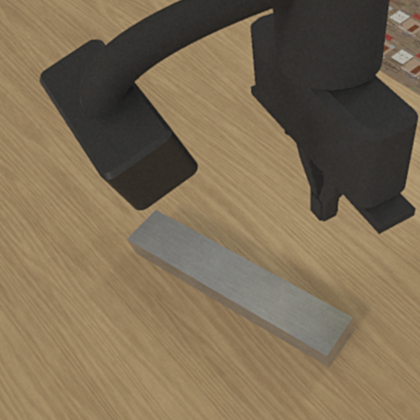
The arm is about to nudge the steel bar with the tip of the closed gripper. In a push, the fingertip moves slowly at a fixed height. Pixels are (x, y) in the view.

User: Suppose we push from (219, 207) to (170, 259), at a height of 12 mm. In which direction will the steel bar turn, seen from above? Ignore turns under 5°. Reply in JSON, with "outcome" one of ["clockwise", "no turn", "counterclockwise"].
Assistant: {"outcome": "counterclockwise"}
